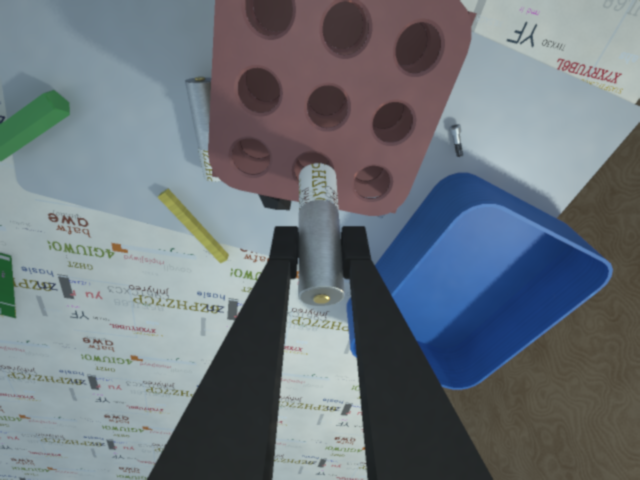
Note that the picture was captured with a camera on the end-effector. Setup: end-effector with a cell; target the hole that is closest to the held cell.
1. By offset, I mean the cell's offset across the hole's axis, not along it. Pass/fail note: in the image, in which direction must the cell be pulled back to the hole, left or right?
Left

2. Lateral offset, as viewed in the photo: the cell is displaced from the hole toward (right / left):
Right

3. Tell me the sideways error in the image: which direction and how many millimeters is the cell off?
Right, 2.3 mm

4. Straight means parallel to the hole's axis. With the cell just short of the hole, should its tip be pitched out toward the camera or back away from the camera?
Back away from the camera

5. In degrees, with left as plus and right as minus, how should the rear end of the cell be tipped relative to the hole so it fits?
+2°

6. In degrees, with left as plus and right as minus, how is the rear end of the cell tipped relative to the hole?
-2°

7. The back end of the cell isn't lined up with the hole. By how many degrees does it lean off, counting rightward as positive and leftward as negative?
+2°
